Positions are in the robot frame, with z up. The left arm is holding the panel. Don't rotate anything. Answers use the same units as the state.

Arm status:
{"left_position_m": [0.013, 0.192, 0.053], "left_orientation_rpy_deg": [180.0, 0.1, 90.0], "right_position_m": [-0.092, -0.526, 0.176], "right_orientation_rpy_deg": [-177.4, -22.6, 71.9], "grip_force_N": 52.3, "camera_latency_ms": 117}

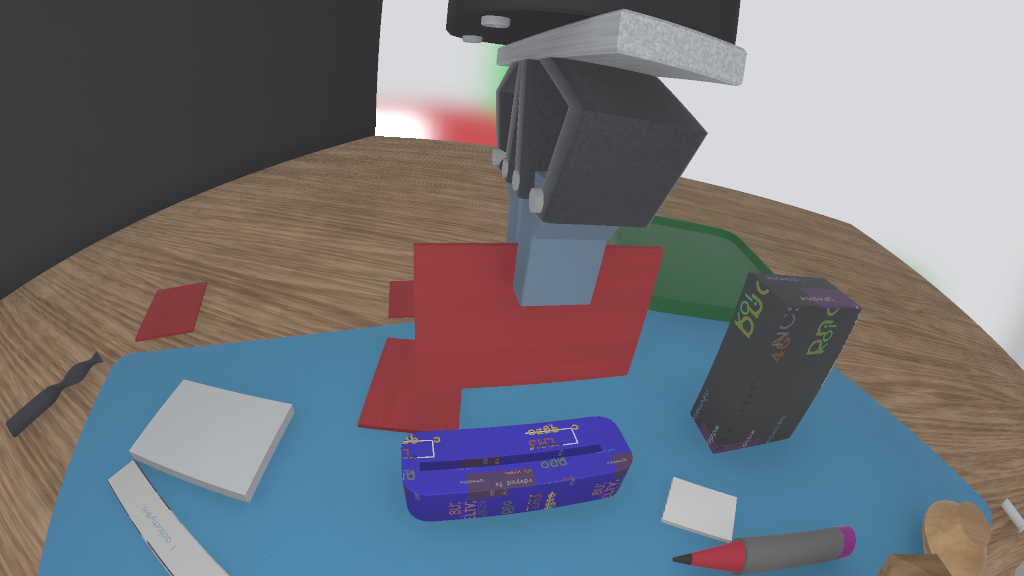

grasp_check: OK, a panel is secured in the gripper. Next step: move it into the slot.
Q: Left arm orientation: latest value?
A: [180.0, 0.1, 90.0]

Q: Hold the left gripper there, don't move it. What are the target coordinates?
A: [0.013, 0.192, 0.053]
